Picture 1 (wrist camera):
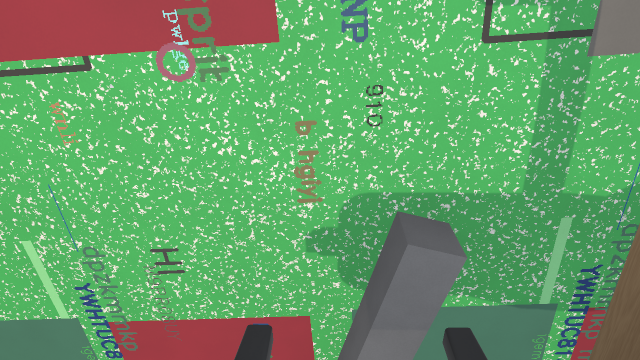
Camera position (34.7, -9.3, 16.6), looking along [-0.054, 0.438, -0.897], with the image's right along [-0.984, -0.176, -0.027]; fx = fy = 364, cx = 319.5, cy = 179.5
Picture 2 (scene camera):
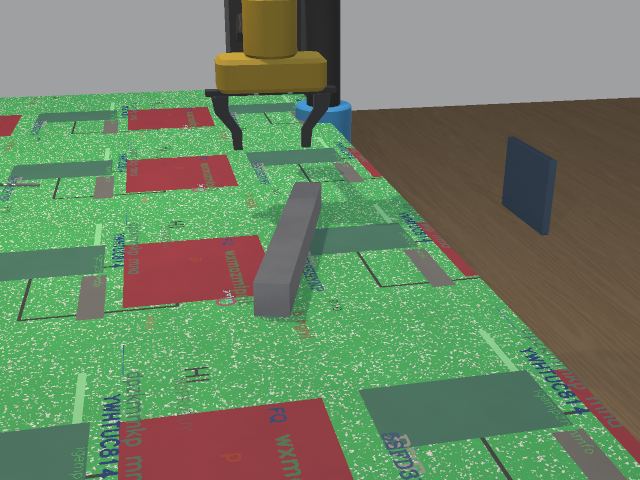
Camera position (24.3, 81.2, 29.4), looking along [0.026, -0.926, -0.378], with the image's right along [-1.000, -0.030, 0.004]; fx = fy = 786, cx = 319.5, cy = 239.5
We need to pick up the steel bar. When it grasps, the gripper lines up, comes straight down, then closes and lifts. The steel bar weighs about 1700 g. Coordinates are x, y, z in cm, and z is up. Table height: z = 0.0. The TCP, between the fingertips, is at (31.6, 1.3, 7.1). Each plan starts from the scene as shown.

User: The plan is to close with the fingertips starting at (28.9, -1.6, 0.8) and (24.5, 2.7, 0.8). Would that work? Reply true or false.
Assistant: false

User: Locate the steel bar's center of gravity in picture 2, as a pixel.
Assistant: (292, 239)

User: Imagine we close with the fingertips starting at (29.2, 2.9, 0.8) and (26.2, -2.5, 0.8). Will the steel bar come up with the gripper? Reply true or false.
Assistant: false
